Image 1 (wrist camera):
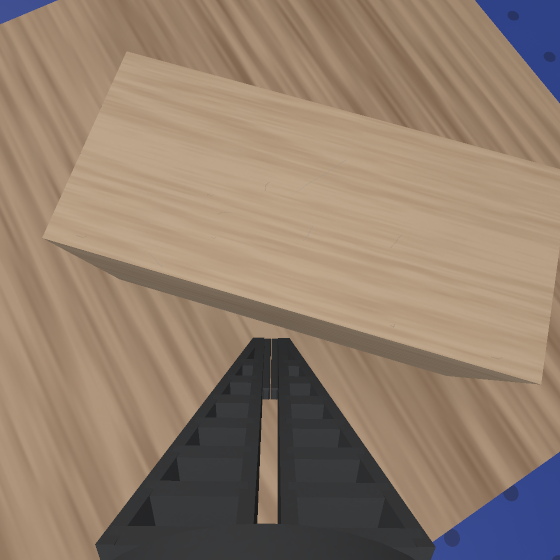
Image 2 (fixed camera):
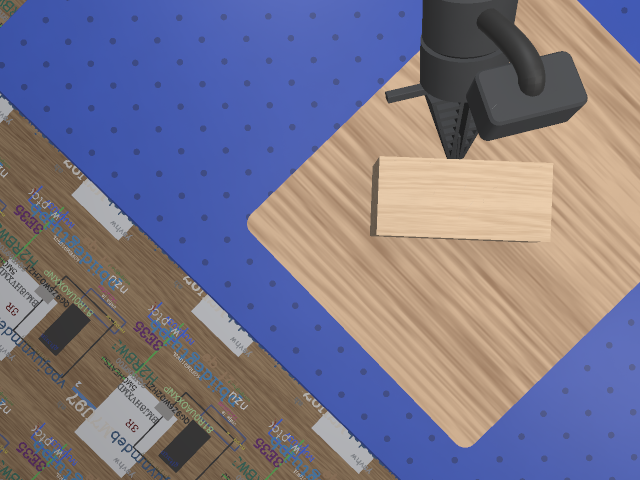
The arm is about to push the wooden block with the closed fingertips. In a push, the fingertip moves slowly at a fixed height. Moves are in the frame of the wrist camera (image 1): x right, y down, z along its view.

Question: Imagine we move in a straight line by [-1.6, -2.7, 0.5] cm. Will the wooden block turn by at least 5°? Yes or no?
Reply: Yes
